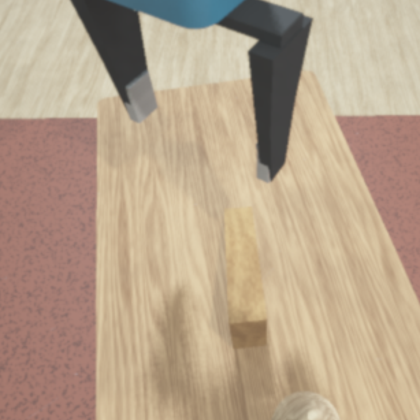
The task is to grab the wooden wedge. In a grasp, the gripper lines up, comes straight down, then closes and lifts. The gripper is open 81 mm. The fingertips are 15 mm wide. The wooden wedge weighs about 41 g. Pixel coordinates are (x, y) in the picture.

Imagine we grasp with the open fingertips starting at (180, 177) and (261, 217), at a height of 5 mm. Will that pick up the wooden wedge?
No
